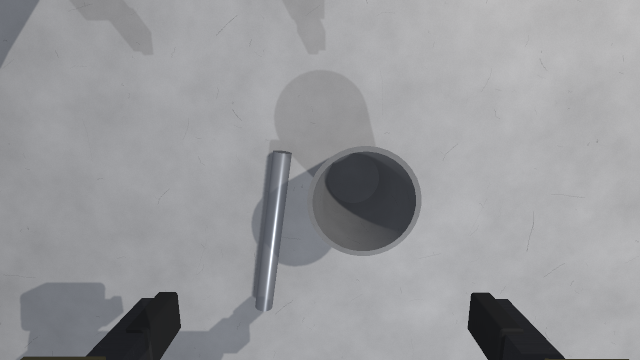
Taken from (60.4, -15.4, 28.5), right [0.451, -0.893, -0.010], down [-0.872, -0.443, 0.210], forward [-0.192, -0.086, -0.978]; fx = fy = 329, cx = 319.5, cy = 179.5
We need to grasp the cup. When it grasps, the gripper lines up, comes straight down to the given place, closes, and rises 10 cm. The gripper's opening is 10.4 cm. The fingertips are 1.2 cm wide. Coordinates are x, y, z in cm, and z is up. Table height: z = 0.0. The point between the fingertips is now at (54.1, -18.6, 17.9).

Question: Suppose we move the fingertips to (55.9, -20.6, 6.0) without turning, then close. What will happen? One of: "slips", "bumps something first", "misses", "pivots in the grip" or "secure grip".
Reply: secure grip

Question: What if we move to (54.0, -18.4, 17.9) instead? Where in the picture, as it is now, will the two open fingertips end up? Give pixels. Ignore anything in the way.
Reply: (174, 309) and (462, 310)

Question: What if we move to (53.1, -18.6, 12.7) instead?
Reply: (215, 265) and (415, 266)

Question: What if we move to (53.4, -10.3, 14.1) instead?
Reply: (40, 199) and (267, 199)

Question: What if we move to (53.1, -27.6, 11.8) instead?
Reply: (365, 324) and (547, 324)

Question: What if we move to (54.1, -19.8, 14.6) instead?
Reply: (234, 277) and (459, 278)
